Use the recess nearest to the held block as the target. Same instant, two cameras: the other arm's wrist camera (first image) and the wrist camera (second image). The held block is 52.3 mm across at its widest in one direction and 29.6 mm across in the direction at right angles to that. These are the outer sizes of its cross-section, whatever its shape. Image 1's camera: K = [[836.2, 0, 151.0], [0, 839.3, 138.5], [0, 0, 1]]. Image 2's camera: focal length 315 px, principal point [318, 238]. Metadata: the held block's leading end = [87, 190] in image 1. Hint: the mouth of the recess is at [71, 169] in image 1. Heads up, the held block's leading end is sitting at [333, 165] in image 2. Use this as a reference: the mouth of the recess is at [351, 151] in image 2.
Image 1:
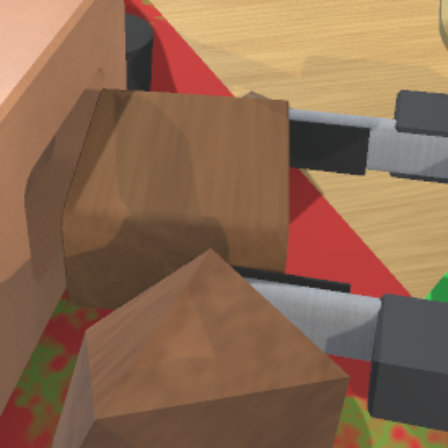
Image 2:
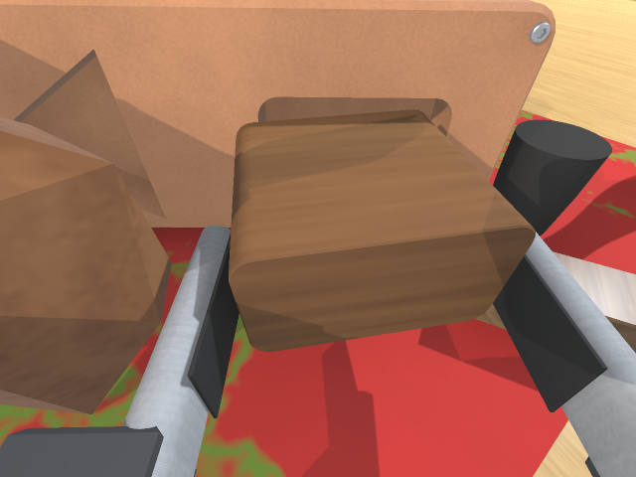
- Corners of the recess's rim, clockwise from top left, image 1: [104, 59], [108, 158], [35, 292], [21, 184]
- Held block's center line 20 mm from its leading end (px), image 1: [168, 197]
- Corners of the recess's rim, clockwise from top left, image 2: [255, 96], [457, 98], [427, 195], [267, 194]
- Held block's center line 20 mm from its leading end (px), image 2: [348, 207]
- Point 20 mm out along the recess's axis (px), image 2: [358, 190]
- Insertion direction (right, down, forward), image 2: [-0.01, -0.70, 0.72]
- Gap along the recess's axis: 6.1 mm
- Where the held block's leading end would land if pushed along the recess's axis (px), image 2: [332, 154]
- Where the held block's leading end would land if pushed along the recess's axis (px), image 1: [63, 186]

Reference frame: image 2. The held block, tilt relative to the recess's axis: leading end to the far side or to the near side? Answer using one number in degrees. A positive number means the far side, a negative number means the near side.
-1.6

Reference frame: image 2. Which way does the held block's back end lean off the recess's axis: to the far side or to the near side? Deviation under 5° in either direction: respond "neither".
neither

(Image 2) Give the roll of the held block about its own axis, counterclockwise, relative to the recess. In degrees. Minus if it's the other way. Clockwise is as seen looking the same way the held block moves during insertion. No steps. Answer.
1.5

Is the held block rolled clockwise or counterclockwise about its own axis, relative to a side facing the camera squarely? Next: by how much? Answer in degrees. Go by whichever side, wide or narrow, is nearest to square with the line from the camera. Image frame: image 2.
18.5° clockwise

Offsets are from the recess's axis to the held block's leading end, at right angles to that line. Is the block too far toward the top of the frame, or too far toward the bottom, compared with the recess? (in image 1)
Too far toward the bottom
